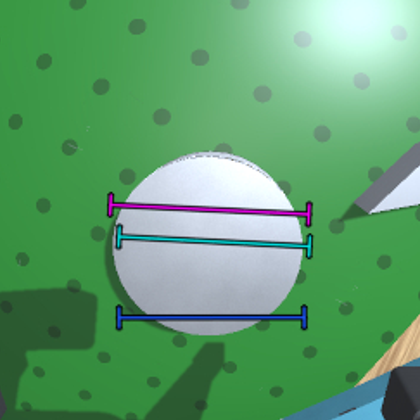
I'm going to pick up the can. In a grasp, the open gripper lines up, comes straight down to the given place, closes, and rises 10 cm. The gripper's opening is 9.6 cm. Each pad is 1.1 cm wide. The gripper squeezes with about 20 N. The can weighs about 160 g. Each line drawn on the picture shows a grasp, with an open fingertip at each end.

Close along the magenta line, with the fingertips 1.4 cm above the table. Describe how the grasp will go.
It's held firmly, and lifts cleanly.
